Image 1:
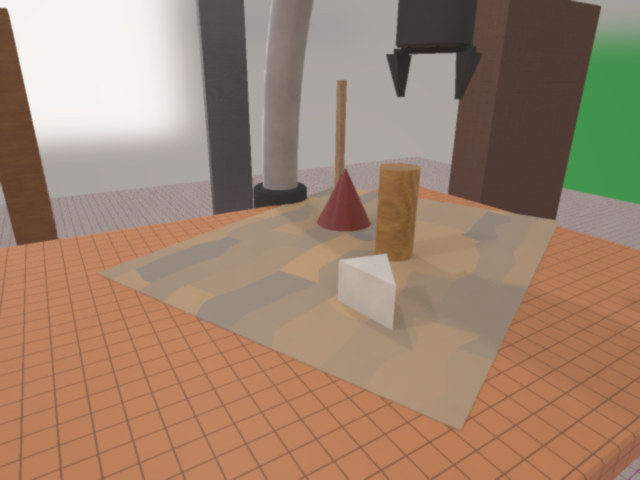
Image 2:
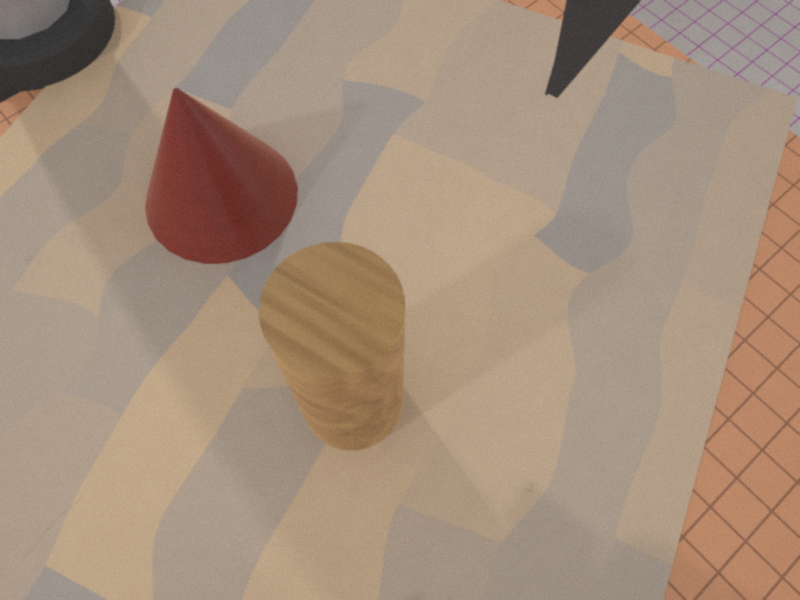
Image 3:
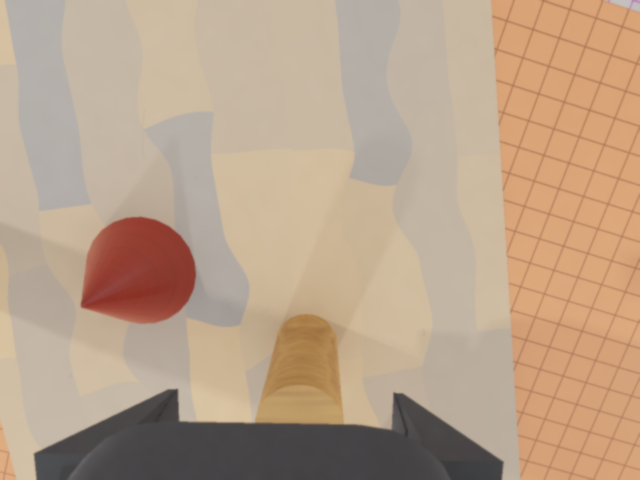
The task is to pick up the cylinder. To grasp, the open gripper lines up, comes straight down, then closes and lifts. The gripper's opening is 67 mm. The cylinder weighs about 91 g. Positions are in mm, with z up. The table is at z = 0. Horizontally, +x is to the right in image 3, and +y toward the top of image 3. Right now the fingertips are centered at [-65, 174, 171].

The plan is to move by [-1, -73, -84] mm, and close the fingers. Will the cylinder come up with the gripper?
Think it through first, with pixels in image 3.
Open fingertips: [235, 450] and [362, 452]
Their height above the table: 87 mm
Way in: clear.
The fingers overlap it by 15 mm from their tips.
They meet a corner or a slope.
That's too steep for friction to hold.
Answer: No

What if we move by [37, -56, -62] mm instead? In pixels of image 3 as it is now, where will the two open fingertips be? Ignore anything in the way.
[304, 446] and [446, 449]

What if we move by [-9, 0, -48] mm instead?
[194, 345] and [353, 348]
